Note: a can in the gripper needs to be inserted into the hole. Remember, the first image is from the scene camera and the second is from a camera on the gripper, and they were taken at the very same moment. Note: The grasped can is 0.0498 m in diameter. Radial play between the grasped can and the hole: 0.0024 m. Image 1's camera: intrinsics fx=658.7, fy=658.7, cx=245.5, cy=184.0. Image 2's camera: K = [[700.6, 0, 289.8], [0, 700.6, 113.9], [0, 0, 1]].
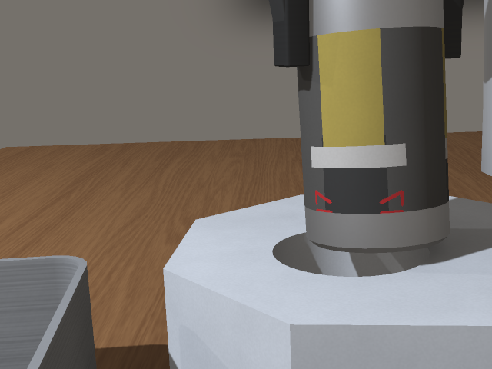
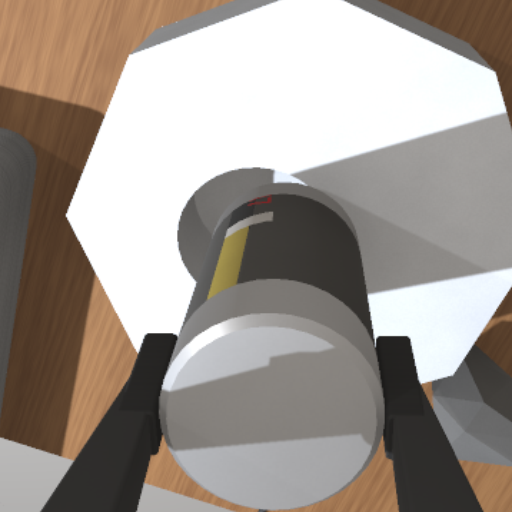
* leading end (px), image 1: (376, 238)
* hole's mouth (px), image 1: (349, 249)
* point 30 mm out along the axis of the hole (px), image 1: (349, 166)
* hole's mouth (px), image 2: (256, 240)
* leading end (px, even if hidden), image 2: (285, 249)
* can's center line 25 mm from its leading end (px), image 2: (282, 284)
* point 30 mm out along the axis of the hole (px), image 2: (248, 289)
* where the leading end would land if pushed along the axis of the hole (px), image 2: (285, 244)
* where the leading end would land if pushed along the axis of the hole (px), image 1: (376, 247)
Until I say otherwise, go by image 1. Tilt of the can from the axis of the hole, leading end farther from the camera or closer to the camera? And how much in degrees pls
5° closer
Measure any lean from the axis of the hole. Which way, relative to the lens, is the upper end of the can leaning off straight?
Away from the lens
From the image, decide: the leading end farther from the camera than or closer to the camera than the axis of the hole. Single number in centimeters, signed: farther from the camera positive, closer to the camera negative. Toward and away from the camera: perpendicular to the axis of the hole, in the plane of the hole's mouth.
0.36
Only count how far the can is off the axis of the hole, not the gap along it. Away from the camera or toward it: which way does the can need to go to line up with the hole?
toward
